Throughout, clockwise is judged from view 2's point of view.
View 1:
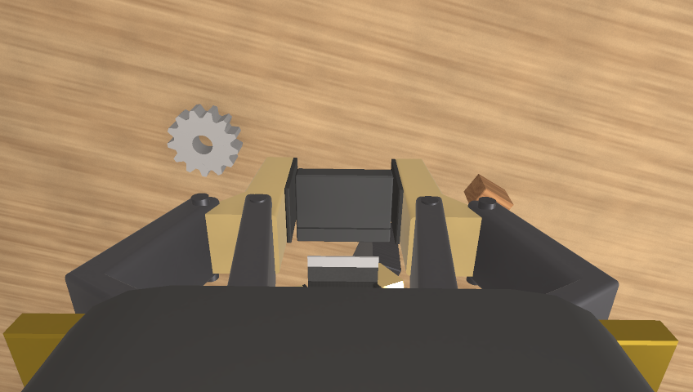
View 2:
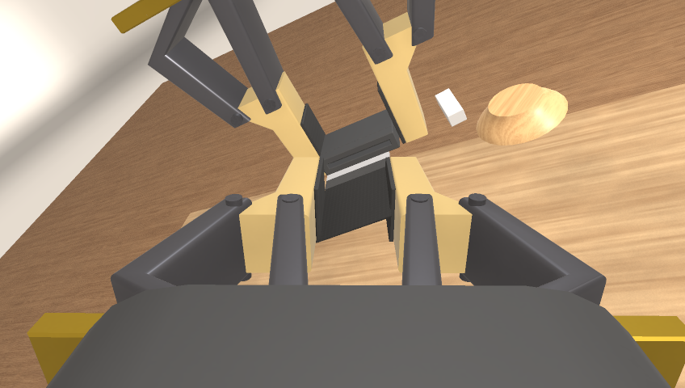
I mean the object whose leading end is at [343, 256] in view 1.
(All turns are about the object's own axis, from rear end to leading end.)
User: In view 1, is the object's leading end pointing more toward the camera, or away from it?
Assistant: Toward
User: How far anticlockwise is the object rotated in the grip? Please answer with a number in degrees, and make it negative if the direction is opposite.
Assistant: 25
